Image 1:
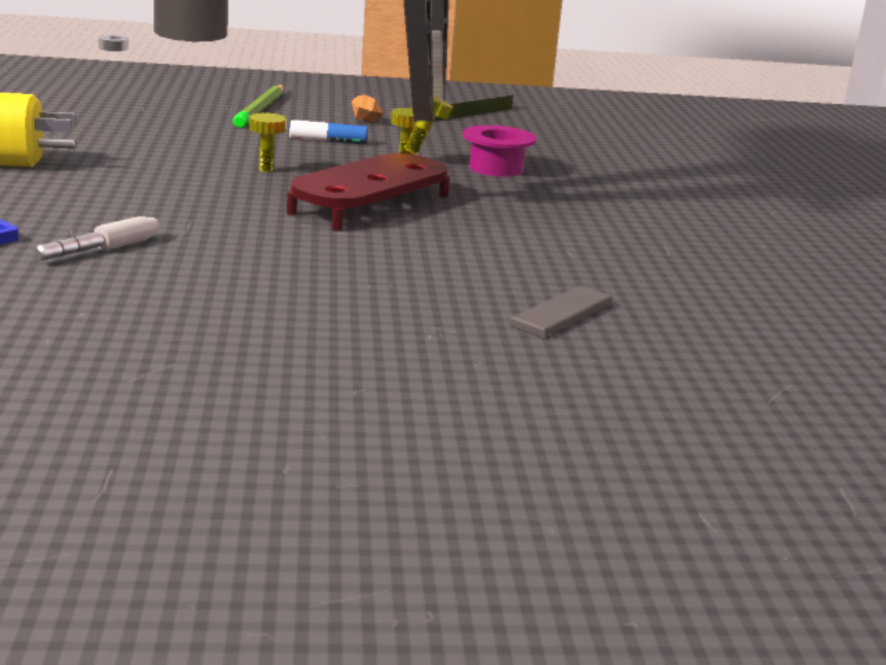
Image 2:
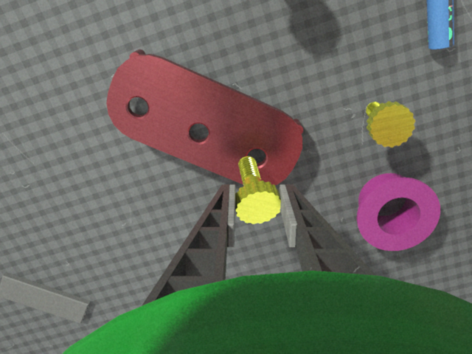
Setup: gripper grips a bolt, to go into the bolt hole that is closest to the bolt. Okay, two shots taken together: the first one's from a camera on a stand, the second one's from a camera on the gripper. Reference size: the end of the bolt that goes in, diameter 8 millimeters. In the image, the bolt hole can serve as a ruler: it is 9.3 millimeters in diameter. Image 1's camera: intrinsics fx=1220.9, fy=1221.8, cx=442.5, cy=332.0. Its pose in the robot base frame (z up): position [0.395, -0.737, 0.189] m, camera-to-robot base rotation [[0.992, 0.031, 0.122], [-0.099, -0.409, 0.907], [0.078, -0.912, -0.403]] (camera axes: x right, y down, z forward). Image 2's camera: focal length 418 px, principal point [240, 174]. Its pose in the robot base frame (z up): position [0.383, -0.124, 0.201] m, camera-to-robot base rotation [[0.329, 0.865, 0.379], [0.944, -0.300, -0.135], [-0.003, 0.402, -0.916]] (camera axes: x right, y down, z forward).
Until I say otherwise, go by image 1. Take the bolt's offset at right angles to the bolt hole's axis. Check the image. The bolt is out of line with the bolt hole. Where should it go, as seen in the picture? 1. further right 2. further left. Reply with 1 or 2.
1
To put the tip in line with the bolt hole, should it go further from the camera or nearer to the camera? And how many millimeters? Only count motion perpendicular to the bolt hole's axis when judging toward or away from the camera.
4.3 mm further
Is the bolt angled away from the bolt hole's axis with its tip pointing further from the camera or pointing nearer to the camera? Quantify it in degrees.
5° nearer
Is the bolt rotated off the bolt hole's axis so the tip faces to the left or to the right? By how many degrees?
21° left
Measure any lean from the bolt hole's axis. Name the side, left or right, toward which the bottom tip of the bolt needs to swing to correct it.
right
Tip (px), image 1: [411, 151]
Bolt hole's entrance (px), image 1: [415, 166]
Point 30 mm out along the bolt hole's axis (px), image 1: [419, 108]
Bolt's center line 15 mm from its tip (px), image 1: [424, 123]
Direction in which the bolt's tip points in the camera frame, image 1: [-0.43, 0.86, 0.28]
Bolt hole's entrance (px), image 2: [256, 158]
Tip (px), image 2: [246, 162]
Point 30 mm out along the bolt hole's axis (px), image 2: [259, 184]
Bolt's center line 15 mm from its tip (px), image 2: [252, 185]
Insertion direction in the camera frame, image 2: [0.00, -0.40, 0.92]
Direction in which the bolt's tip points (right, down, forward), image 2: [-0.16, -0.67, 0.72]
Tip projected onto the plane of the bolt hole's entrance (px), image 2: [246, 155]
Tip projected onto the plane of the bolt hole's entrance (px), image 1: [410, 168]
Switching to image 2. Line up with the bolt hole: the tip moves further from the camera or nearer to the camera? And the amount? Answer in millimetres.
1.8 mm further
